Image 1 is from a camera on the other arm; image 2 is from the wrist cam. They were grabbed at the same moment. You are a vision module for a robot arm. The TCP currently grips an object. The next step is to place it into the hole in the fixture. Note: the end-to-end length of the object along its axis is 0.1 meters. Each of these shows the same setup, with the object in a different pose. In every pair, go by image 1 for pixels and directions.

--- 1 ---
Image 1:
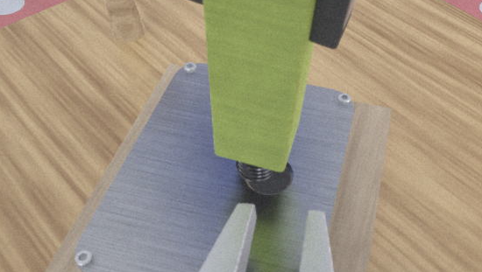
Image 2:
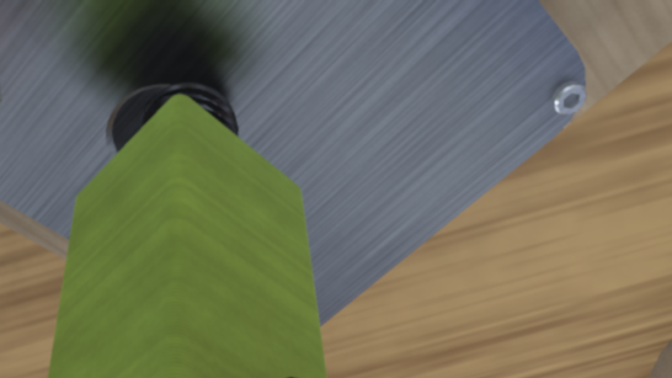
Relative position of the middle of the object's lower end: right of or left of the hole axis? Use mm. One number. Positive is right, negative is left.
-5.0
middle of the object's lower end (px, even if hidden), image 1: (256, 166)
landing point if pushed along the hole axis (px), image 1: (256, 170)
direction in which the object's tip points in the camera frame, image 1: [-0.10, 0.47, 0.88]
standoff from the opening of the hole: 2.0 mm

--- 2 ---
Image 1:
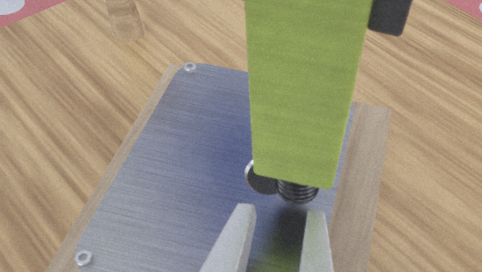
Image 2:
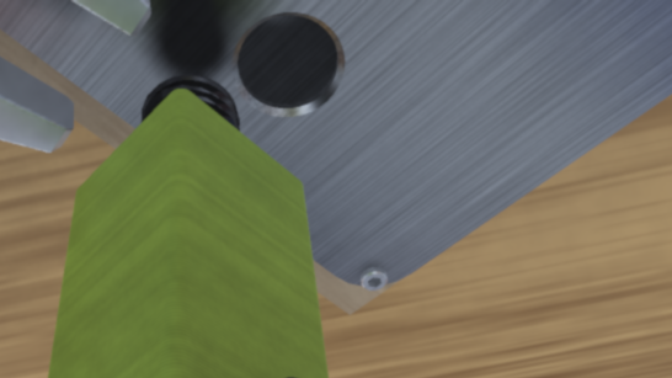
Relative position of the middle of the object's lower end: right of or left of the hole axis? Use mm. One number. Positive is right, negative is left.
10.8
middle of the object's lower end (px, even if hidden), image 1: (297, 186)
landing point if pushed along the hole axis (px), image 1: (295, 203)
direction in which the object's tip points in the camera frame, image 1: [-0.03, 0.53, 0.85]
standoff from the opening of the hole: 11.2 mm

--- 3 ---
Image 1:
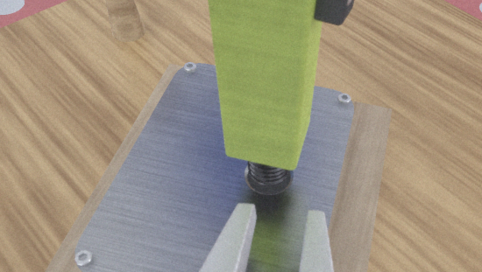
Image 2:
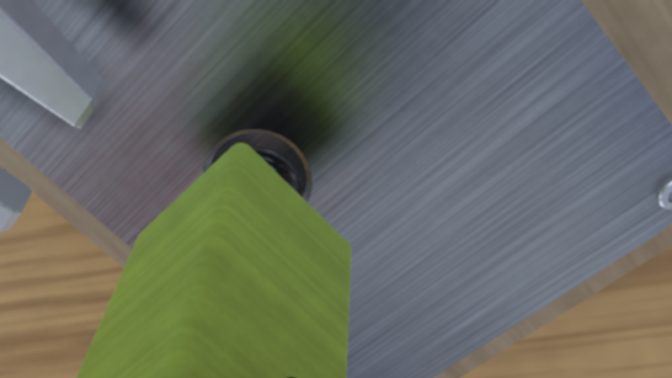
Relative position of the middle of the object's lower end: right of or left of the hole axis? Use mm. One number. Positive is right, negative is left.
-0.2
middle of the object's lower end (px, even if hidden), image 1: (268, 170)
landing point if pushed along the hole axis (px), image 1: (268, 174)
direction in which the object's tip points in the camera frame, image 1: [-0.04, 0.53, 0.85]
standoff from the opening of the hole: 2.3 mm

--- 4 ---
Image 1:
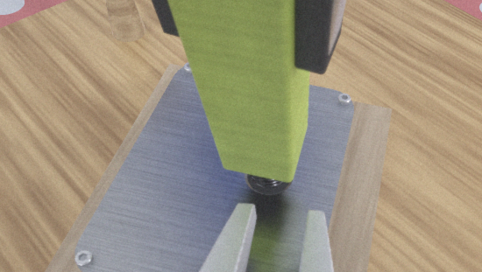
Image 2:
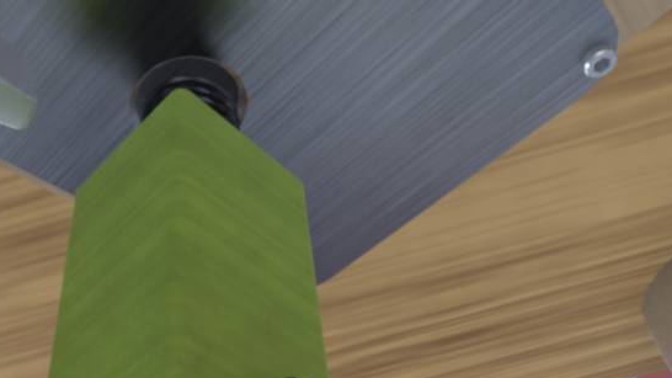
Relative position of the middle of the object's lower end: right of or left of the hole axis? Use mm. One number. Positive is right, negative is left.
0.0
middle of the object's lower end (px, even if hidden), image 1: (269, 170)
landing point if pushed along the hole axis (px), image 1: (269, 174)
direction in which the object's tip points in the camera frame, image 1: [0.02, 0.38, 0.93]
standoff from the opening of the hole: 2.3 mm

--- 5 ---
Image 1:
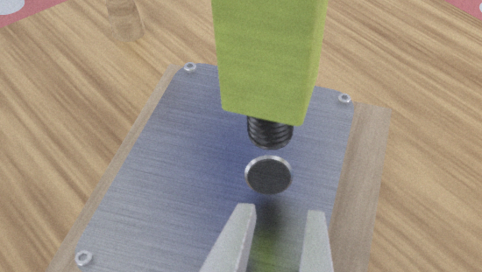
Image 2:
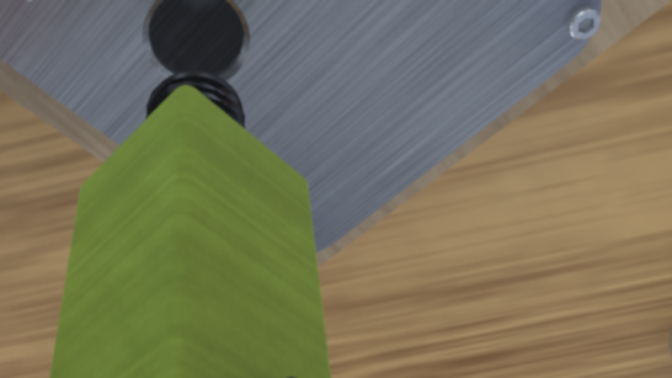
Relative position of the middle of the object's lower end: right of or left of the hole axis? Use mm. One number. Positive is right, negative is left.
0.2
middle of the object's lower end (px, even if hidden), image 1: (270, 133)
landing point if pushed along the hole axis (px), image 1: (269, 174)
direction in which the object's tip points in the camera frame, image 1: [-0.05, 0.53, 0.85]
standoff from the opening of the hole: 23.7 mm

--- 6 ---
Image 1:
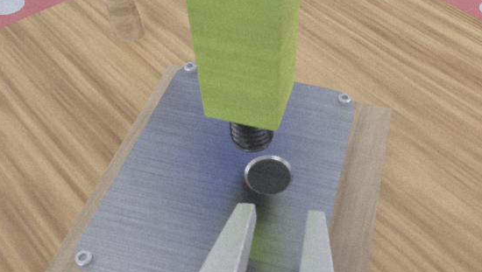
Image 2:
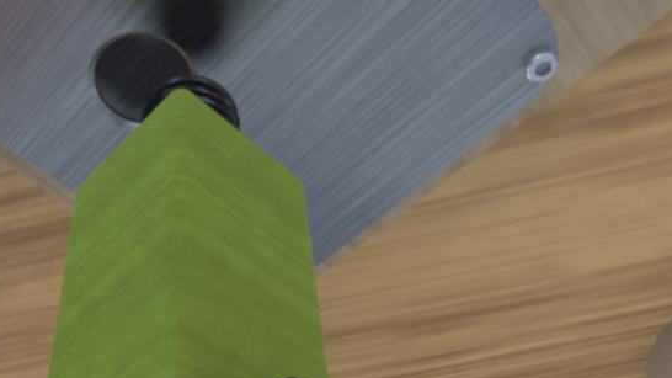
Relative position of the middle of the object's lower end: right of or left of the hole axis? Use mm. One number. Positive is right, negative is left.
-6.3
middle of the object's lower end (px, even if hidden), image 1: (252, 137)
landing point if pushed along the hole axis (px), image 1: (253, 161)
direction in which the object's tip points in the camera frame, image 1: [-0.04, 0.53, 0.85]
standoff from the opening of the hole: 14.8 mm
